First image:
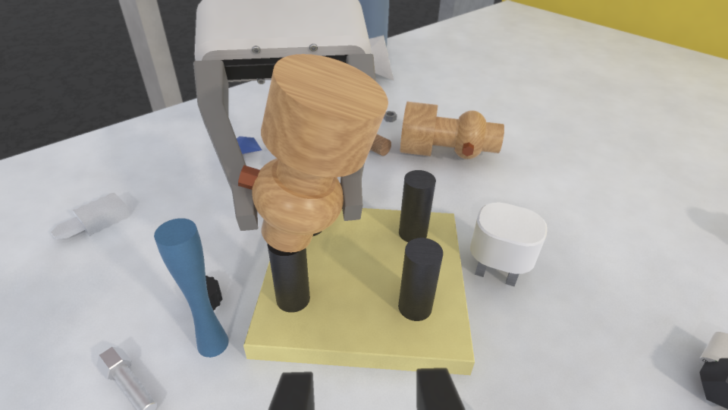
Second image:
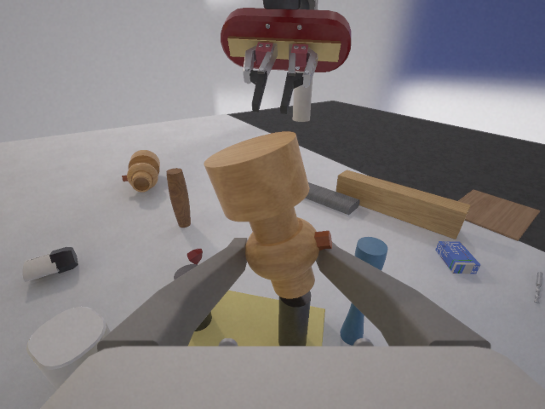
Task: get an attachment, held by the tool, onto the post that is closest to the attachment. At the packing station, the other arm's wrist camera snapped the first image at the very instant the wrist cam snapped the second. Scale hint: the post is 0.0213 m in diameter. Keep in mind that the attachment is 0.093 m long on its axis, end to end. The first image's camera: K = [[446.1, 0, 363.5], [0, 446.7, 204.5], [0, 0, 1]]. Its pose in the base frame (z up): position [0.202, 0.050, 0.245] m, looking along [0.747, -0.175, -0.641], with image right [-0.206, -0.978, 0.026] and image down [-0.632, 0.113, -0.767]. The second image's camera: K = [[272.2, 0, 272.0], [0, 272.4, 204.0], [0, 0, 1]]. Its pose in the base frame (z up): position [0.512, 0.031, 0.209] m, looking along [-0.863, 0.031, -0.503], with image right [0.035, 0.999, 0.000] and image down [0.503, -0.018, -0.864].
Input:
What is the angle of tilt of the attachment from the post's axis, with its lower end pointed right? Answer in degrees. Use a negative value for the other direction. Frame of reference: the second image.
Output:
17
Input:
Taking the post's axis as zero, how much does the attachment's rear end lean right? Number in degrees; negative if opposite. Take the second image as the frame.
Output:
-17
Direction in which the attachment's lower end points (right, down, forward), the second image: [0.28, 0.87, 0.41]
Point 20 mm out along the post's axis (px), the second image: [296, 271]
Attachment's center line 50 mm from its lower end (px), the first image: [308, 163]
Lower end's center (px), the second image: [294, 282]
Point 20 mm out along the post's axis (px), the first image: [283, 215]
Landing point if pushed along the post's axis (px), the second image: [293, 292]
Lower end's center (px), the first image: [286, 232]
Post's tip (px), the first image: [286, 242]
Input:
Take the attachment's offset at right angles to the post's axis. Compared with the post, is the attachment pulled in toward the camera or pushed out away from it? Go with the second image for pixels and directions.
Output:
Pushed out
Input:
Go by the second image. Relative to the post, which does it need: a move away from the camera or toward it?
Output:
toward
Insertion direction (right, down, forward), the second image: [0.00, 0.86, 0.50]
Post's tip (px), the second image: [295, 294]
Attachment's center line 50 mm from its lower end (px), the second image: [272, 218]
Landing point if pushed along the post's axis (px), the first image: [288, 244]
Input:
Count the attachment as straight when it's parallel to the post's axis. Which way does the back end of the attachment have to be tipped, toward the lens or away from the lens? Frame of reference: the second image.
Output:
Toward the lens
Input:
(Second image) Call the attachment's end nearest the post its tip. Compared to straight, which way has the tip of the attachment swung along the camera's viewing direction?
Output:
Toward the camera
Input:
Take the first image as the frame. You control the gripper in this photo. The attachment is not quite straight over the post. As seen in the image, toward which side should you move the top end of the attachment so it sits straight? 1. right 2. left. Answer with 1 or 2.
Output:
2
